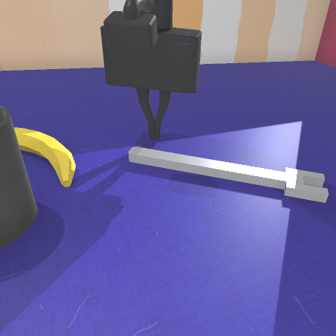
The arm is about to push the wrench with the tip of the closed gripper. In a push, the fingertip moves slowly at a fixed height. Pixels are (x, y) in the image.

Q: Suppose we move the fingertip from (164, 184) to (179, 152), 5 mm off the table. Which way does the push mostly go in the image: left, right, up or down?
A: up

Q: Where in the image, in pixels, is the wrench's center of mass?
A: (232, 171)

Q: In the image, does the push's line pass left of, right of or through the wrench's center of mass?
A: Left of it

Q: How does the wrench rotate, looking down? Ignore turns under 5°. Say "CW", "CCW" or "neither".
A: CW
